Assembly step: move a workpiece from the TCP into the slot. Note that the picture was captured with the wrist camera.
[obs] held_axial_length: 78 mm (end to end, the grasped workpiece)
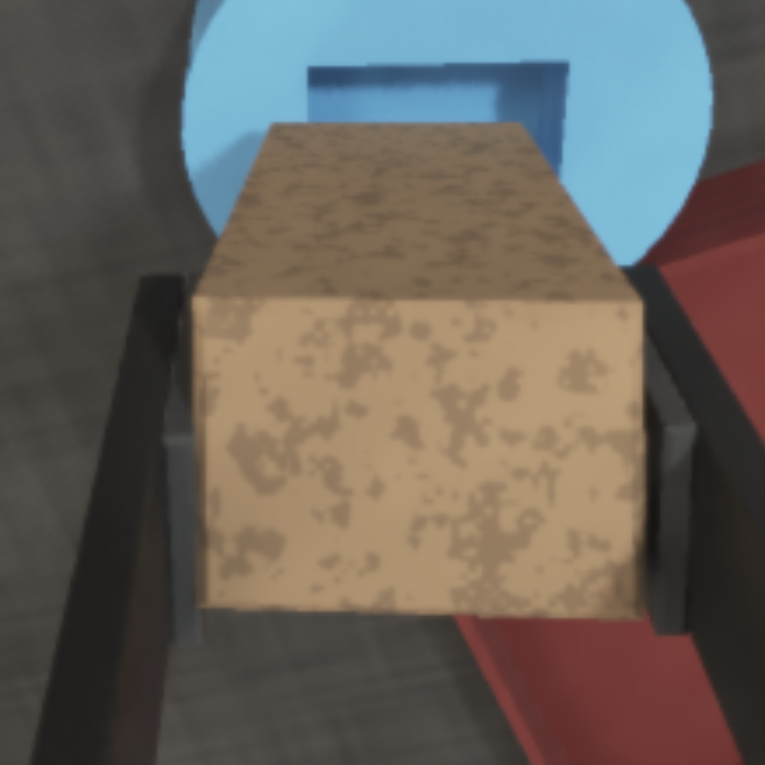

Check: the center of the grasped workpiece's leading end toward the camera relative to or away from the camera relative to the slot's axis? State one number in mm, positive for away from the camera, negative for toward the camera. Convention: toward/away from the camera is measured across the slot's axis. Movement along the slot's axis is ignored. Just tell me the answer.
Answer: 0

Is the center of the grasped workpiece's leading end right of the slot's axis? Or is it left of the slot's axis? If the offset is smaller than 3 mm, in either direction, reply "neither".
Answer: Left

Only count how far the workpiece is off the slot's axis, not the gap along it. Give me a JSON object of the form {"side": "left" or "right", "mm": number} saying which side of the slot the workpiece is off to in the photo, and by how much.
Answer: {"side": "left", "mm": 7}

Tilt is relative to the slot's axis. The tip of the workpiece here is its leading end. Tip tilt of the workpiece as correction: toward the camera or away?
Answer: As correction, the tip should be tilted 23.3° toward the camera.

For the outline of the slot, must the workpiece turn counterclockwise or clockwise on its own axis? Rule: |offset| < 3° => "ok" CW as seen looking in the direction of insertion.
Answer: ok

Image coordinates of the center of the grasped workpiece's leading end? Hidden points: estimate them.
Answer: [395, 207]

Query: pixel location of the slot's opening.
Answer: [435, 145]

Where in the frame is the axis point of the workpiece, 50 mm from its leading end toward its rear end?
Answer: [406, 332]

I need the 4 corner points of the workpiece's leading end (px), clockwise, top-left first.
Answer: [279, 127], [512, 128], [513, 287], [281, 285]

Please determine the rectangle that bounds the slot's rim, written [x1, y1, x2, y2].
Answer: [306, 60, 569, 224]

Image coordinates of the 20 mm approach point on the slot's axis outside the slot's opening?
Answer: [453, 233]

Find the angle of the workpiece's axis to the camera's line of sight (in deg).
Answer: 13.5°

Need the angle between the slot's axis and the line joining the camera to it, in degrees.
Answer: 34.4°

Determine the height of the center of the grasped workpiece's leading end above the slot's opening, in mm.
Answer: 12 mm

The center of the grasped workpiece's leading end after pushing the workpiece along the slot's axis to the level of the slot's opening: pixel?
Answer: [388, 155]

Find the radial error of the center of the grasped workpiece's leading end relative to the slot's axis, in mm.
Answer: 7 mm
